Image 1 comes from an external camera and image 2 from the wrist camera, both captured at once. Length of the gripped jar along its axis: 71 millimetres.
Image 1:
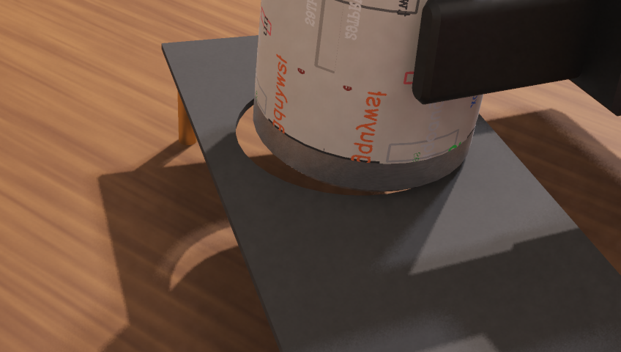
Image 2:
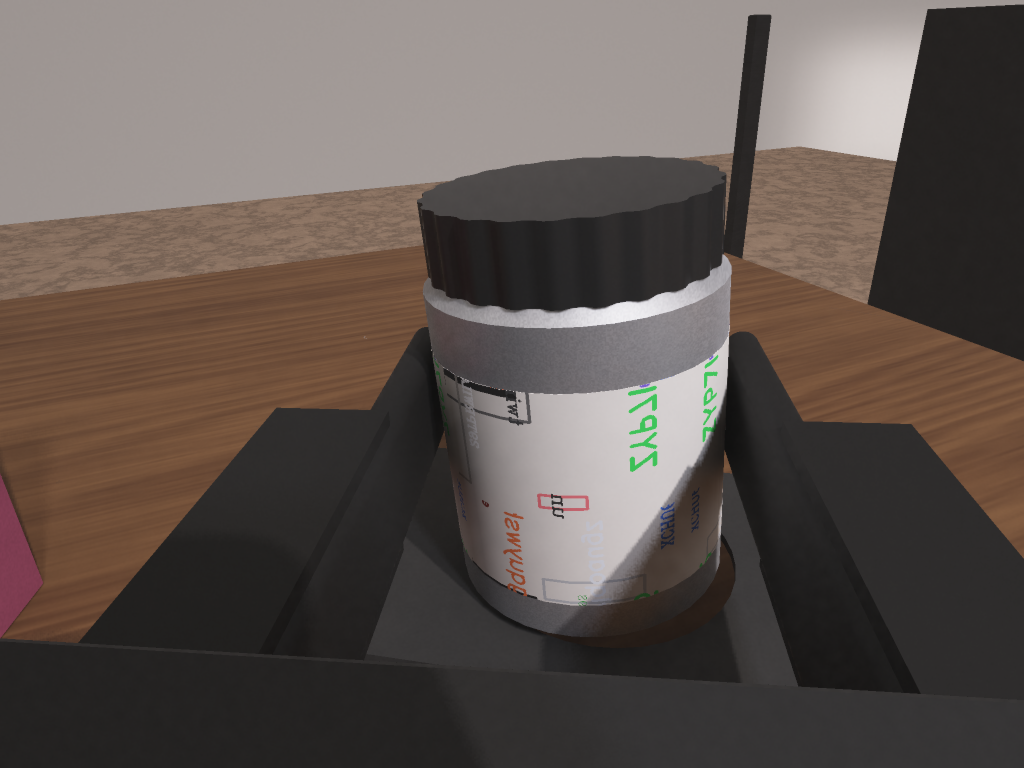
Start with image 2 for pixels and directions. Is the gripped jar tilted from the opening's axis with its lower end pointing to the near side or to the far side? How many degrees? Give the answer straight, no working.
far side, 0.8°

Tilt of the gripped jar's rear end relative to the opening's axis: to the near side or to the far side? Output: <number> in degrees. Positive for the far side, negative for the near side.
-0.8

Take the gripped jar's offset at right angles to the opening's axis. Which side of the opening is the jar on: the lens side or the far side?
the lens side

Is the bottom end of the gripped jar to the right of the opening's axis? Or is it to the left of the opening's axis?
left
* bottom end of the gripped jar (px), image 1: [361, 128]
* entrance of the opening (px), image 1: [346, 130]
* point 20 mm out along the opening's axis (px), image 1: [354, 52]
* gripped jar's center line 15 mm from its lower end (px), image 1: [370, 72]
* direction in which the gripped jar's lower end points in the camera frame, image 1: [-0.10, 0.79, 0.61]
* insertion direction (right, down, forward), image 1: [-0.06, 0.83, 0.56]
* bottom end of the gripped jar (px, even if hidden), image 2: [590, 549]
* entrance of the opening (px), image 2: [604, 551]
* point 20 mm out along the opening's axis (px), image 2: [607, 466]
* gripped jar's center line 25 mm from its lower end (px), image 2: [583, 441]
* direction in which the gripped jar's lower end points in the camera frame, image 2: [0.10, 0.89, 0.44]
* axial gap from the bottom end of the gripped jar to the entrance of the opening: 2 mm
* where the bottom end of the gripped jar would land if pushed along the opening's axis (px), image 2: [590, 557]
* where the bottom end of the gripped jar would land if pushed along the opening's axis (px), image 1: [360, 135]

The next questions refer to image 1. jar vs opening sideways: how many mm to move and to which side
3 mm, left

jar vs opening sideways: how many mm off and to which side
3 mm, right
